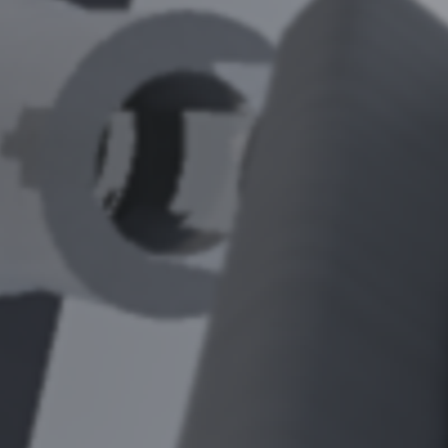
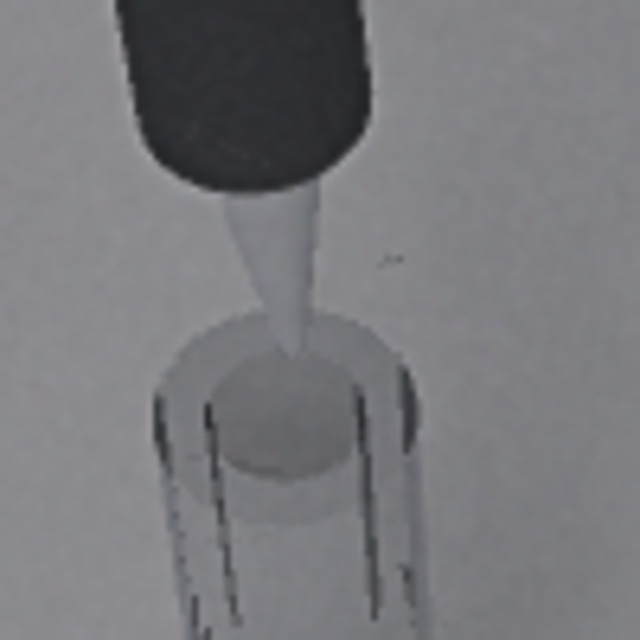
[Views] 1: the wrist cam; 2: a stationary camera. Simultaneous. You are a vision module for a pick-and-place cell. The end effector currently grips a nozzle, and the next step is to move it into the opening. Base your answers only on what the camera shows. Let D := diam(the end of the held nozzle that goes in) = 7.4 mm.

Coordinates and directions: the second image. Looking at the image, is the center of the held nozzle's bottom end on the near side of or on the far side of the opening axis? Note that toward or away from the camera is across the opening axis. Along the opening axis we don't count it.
near side
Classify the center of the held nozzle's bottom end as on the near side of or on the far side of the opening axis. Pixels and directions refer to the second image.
near side
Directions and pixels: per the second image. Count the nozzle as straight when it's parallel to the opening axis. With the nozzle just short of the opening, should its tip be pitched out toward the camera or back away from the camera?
Back away from the camera
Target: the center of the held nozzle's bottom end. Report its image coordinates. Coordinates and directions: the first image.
[243, 146]
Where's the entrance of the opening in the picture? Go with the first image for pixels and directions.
[182, 162]
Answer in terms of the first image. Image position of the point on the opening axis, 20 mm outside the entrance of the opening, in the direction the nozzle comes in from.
[309, 178]
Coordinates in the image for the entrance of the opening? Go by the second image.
[285, 415]
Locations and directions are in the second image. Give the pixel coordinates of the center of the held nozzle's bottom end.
[293, 347]
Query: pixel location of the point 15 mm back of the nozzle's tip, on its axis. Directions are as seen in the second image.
[266, 175]
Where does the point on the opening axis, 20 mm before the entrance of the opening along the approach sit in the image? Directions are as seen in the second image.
[263, 205]
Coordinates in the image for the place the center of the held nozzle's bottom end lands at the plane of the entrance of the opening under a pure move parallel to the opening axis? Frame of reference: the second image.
[302, 426]
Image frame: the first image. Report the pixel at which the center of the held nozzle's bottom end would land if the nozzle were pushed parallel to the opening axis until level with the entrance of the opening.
[196, 141]
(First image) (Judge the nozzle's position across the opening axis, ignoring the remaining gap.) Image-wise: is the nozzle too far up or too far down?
Too far up
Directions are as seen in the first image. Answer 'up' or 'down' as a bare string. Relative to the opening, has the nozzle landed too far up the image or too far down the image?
up
